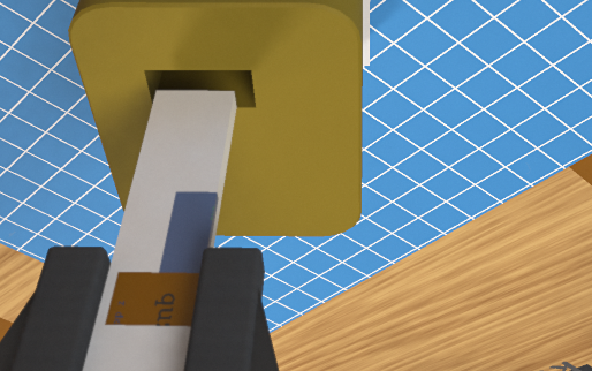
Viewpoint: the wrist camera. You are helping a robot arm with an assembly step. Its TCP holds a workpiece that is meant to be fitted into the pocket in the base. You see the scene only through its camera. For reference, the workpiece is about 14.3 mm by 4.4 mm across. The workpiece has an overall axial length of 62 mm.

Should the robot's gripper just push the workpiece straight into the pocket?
Yes. It's lined up and straight, so slide it straight in.
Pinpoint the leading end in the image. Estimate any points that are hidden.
[197, 95]
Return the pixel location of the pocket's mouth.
[201, 89]
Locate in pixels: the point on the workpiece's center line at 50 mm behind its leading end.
[143, 348]
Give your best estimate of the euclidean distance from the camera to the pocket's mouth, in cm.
16.3 cm
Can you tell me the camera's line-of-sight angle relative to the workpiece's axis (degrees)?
47°
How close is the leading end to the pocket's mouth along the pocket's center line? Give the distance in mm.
3.3 mm
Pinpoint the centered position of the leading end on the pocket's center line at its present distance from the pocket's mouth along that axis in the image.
[198, 101]
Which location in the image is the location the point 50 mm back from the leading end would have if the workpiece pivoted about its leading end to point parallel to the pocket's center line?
[146, 347]
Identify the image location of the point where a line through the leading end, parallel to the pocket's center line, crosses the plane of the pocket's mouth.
[200, 82]
